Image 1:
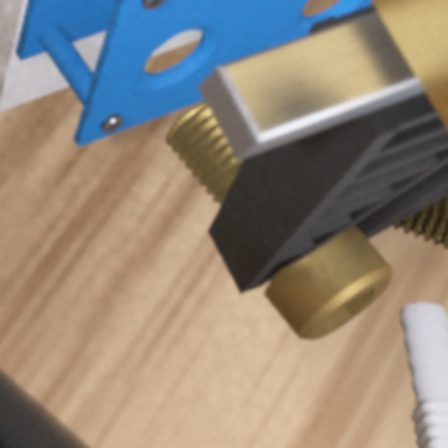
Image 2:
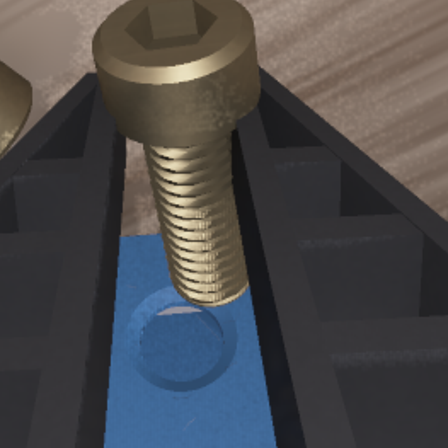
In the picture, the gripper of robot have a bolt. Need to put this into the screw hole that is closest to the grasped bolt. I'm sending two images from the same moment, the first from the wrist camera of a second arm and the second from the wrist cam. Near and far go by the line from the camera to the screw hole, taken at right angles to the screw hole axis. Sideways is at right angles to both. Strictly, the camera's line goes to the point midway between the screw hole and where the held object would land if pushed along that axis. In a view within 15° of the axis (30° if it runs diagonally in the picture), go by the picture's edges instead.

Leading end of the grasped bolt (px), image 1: (191,121)
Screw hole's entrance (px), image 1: (178,58)
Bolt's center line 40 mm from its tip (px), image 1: (344,302)
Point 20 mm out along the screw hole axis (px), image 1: (241,143)
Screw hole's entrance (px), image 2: (181,335)
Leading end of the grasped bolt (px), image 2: (212,271)
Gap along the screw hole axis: 12.1 mm
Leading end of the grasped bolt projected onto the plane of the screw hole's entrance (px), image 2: (213,325)
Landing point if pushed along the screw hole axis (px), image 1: (154,70)
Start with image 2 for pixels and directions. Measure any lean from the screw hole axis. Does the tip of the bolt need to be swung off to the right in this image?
No.
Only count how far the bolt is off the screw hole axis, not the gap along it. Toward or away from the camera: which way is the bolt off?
Away from the camera
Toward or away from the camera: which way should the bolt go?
Toward the camera
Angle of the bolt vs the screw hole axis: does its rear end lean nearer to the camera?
No
